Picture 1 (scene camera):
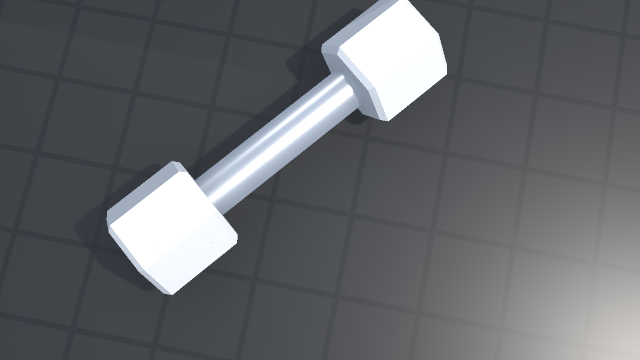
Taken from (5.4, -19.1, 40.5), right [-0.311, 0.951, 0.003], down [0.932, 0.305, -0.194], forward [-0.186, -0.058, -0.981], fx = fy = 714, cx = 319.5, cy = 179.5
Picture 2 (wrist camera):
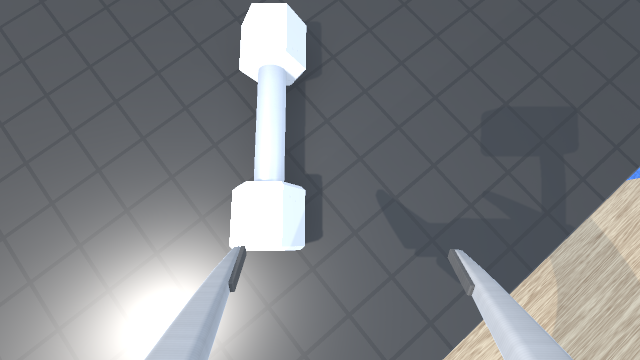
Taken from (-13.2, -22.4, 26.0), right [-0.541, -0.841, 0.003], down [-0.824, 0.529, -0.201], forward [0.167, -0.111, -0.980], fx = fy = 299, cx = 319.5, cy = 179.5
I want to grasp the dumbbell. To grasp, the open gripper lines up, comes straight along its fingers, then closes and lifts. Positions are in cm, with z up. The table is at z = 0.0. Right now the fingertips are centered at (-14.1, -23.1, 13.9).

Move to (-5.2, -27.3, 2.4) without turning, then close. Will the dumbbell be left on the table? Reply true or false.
true
